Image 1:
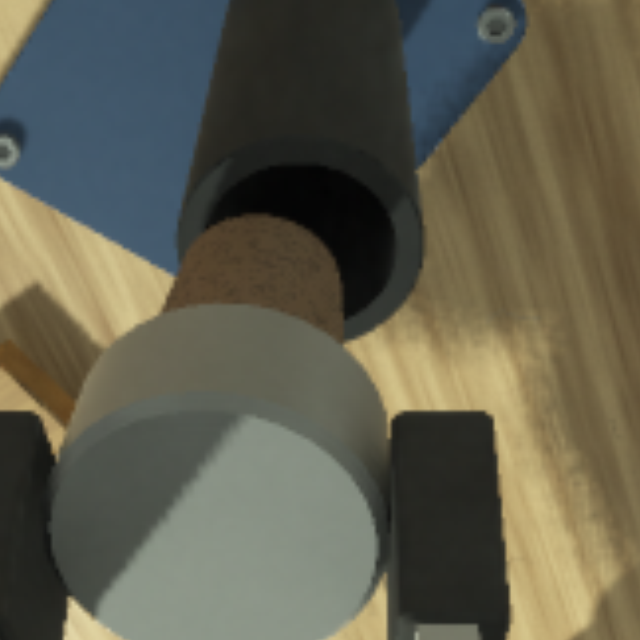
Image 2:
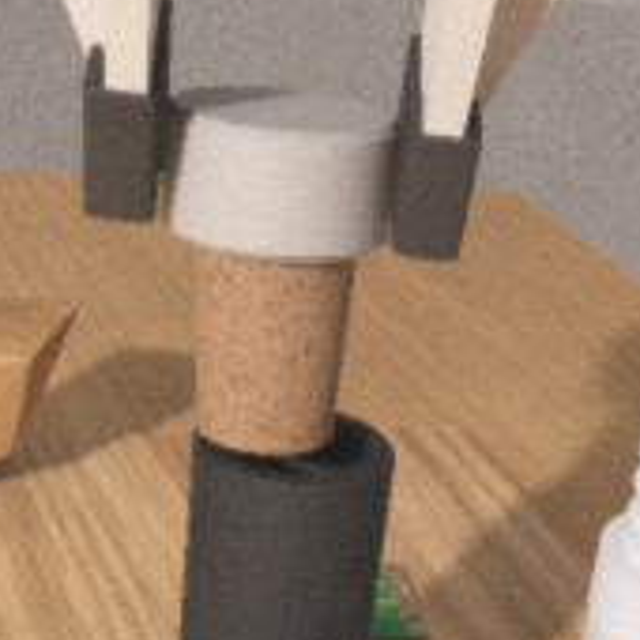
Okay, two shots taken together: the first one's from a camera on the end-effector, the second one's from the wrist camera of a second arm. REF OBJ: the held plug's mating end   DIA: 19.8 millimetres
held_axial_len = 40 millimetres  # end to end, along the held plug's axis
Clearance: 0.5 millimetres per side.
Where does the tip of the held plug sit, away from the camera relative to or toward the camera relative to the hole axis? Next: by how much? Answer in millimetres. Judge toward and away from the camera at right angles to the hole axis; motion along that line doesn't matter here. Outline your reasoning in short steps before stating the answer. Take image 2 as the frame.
Image 2: tip at (264, 428), hole at (295, 441)
Image 1: tip at (260, 287), hole at (300, 249)
Let g be the gap along the axis, d the offset away from image 2's camera, and s the offset to the right in image 2
s ≈ -4.2 mm
In image 2 it looks 1.2 mm out along the axis: 0.92 g + 0.4 d = 1.2
In image 1 it looks 4.3 mm out along the axis: 0.51 g - 0.86 d - 0.02 s = 4.3
Solving: g = 2.7 mm, d = -3.3 mm
Final answer: 3.3 mm toward
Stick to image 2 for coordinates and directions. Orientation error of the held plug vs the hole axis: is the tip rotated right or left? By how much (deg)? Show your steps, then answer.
Tip at (264, 428)
30 mm back along its center line: (278, 196)
If it were straight, that would be at (286, 200)
The difference has a component of 8.7 px left
At about 8.37 px/mm, that's 8.7 / 8.37 = 1.0 mm
Its tail end leans asin(1.0 / 30) = 2° that way, so its tip points right
Final answer: 2° right
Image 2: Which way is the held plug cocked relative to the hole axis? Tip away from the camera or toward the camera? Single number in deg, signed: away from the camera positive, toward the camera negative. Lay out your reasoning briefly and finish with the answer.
If it were straight, the held plug would be seen about 67° from end-on
It's seen about 69° from end-on
Its tail end leans 69 - 67 = 2° away from the camera, so its tip points toward the camera
Final answer: -2
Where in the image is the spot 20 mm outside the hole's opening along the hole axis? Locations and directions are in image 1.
(294, 357)
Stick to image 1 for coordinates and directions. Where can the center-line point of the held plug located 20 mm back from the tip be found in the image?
(240, 395)
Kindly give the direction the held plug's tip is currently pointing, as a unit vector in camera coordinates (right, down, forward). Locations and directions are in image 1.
[0.04, -0.45, 0.89]
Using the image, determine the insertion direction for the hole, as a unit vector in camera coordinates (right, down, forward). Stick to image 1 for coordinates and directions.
[0.00, -0.49, 0.87]
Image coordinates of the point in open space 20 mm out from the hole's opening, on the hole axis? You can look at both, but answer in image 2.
(311, 297)
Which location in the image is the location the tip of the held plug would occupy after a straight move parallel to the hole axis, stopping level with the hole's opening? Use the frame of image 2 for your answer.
(263, 447)
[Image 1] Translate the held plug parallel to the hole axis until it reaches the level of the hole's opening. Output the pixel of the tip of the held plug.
(261, 273)
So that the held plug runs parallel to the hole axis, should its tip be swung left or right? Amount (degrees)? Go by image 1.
2° left
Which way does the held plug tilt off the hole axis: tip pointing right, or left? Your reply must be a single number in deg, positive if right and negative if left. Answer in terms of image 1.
2
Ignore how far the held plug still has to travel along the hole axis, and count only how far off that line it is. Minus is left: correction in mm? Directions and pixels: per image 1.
4.0 mm
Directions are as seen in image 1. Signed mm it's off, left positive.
4.0 mm
